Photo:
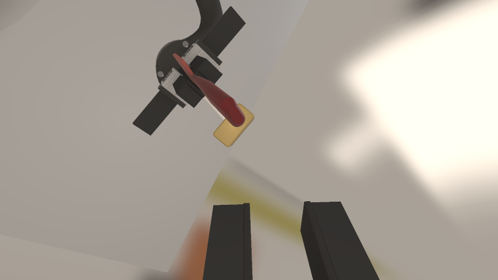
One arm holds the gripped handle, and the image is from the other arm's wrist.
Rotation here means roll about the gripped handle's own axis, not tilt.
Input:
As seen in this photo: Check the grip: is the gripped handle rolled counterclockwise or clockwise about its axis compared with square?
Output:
Clockwise

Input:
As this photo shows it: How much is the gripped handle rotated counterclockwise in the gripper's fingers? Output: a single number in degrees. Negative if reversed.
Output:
-13

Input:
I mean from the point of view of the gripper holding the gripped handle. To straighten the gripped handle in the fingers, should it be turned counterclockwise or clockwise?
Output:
Clockwise
